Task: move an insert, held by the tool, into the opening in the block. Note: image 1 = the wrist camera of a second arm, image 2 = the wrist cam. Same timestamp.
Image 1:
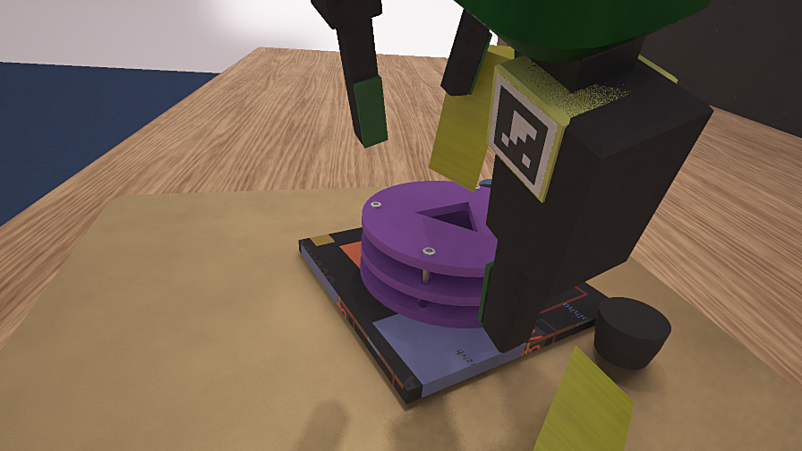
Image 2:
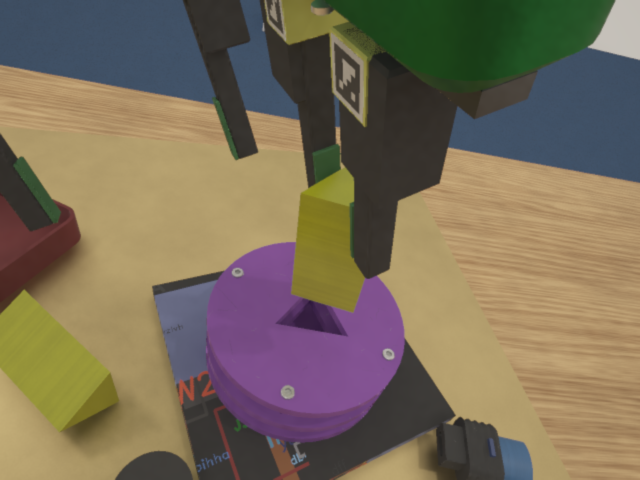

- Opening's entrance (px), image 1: (453, 214)
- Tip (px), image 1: (460, 175)
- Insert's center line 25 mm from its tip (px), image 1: (470, 137)
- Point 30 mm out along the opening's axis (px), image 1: (459, 169)
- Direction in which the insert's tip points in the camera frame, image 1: [-0.17, 0.82, 0.55]
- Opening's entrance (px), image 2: (313, 312)
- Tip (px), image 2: (326, 288)
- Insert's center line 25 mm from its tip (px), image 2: (332, 260)
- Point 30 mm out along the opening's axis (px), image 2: (324, 280)
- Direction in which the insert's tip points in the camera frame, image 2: [-0.11, 0.64, 0.76]
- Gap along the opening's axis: 25.1 mm
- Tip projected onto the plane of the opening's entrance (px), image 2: (317, 314)
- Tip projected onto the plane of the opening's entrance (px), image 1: (455, 213)
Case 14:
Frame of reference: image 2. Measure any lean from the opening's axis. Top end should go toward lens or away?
away
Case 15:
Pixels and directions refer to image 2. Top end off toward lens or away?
toward
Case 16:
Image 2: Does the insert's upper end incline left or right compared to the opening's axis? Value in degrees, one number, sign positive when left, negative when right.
4
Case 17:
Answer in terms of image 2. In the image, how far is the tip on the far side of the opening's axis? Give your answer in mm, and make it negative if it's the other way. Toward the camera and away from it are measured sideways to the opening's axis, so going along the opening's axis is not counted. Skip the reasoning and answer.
-0.8
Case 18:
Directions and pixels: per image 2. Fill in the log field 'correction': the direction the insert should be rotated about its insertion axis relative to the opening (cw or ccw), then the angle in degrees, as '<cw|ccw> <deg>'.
ccw 11
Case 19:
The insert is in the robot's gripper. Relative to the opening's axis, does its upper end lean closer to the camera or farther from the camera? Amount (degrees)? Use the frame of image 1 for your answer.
4° closer
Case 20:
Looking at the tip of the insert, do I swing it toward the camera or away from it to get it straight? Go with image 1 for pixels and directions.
Toward
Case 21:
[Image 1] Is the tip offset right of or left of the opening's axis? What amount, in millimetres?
0.9 mm right
